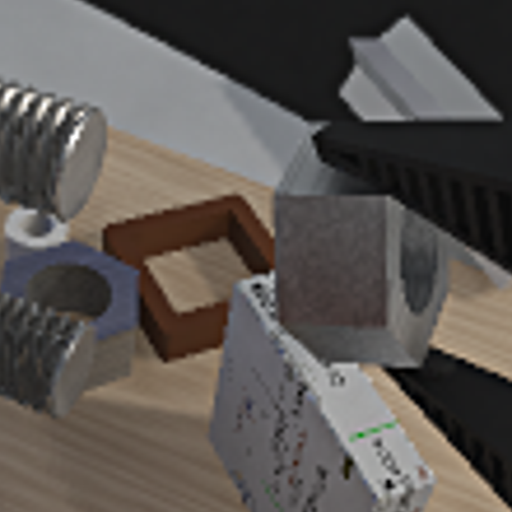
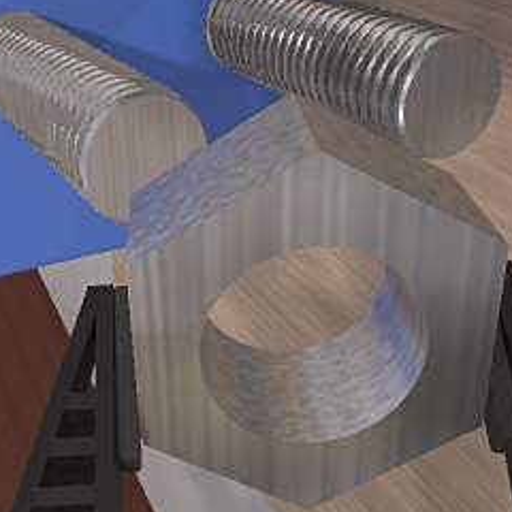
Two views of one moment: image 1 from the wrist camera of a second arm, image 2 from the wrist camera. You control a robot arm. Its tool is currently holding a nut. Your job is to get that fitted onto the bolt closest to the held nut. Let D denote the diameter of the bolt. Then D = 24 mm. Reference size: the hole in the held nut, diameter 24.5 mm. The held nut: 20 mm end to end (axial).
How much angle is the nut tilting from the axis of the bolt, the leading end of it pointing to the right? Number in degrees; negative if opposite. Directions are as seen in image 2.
22
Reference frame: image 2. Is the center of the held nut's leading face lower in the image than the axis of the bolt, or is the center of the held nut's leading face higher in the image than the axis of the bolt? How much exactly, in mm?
0.0 mm
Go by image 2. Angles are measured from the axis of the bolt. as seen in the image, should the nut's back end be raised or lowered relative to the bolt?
it should be raised.
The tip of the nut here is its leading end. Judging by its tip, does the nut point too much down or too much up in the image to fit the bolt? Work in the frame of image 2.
up
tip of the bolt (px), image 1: (84, 166)
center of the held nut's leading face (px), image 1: (314, 244)
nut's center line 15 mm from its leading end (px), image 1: (391, 246)
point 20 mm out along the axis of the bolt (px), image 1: (180, 197)
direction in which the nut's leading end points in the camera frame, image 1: [-0.87, -0.05, 0.50]
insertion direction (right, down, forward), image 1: [-0.91, -0.33, 0.24]
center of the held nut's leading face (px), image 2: (289, 267)
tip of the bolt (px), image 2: (147, 161)
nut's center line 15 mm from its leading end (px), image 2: (306, 326)
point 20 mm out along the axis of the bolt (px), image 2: (198, 199)
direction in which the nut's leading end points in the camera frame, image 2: [0.00, -0.53, 0.85]
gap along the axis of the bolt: 47.0 mm
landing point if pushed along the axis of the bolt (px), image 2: (148, 161)
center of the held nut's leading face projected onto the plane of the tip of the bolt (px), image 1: (84, 167)
